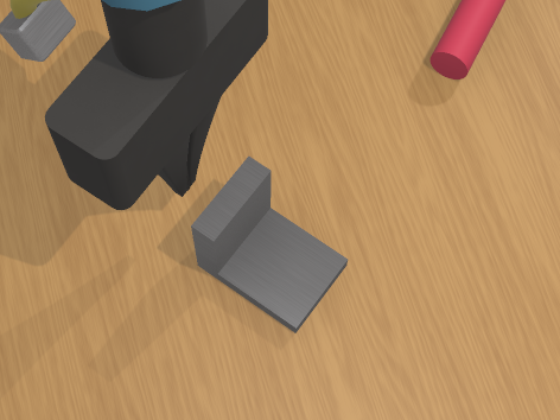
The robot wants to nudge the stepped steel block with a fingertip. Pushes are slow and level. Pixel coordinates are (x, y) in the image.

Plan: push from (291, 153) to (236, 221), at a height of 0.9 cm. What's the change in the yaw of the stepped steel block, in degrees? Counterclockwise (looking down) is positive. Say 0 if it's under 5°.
32

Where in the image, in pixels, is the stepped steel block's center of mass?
(252, 239)

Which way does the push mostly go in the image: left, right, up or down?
down
